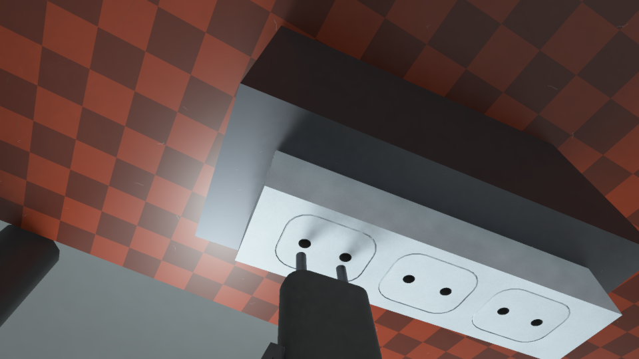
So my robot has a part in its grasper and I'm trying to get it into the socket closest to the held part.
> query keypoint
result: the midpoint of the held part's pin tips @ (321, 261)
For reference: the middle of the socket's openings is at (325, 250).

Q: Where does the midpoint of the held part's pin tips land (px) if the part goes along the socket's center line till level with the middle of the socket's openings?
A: (321, 256)
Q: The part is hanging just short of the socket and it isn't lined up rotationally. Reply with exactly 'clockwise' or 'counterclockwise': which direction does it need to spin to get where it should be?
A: counterclockwise
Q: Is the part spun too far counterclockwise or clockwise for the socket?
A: Clockwise
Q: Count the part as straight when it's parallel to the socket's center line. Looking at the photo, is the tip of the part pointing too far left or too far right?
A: It's pointing too far left.
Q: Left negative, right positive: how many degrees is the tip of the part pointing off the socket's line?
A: -7°
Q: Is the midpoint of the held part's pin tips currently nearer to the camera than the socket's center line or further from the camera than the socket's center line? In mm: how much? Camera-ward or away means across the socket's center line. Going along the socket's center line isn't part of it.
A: Further, 3.7 mm
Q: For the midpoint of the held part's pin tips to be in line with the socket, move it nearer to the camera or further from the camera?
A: Nearer
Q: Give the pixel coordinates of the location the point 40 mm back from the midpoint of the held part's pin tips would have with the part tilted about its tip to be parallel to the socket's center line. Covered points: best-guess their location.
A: (314, 347)
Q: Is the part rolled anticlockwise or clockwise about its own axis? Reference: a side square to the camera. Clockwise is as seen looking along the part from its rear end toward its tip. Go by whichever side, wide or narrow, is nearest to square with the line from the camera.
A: Clockwise
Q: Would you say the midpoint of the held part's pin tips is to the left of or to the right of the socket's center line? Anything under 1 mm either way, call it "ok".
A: Left
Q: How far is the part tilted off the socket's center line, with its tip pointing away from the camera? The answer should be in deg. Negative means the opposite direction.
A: 4
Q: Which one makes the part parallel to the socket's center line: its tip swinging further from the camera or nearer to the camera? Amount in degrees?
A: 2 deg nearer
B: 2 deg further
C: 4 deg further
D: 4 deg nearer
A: D
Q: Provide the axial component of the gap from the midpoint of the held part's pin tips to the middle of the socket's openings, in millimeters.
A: 3.0 mm
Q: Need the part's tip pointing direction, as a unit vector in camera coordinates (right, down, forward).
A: [-0.06, -0.50, 0.86]
